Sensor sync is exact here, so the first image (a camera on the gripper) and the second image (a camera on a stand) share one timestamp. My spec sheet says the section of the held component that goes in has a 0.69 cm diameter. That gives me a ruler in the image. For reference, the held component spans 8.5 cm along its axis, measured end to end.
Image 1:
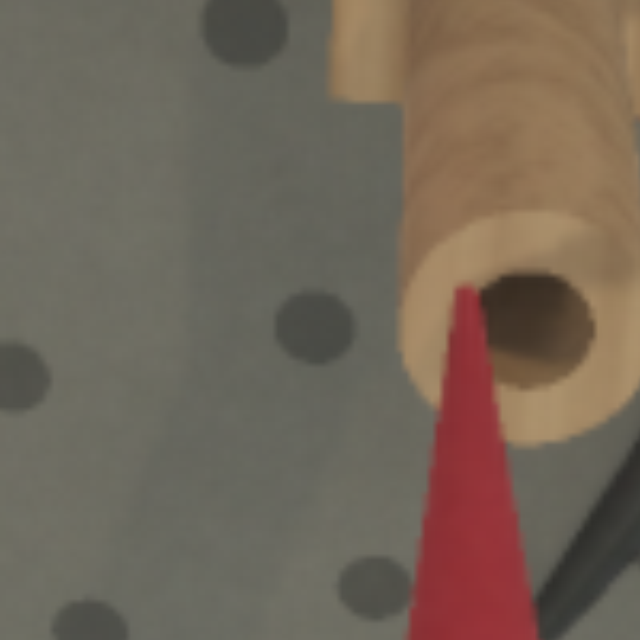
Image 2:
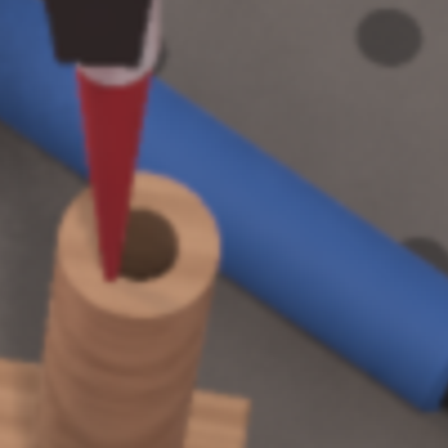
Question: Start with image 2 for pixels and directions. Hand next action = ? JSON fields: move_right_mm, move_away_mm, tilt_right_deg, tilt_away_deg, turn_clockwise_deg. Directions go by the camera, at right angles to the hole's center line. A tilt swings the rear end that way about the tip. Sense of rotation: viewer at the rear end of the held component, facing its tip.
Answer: {"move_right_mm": 2.1, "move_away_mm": 3.7, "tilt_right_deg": 3, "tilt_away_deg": 0, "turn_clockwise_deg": 0}
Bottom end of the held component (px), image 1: (466, 294)
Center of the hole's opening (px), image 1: (528, 330)
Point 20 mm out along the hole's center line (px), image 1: (537, 520)
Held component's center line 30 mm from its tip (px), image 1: (471, 561)
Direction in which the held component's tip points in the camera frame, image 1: [0.00, -0.62, 0.79]
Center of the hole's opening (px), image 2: (139, 244)
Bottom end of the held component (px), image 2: (110, 276)
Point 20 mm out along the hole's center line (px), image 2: (154, 147)
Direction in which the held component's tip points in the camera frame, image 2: [0.06, 0.44, 0.90]
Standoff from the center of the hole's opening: 0.2 mm
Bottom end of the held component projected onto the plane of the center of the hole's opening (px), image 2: (110, 277)
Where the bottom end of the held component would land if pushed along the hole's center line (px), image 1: (466, 293)

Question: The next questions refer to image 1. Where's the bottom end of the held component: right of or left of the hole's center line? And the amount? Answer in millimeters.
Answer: Left, 3.5 mm

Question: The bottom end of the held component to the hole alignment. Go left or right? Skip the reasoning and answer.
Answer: Right
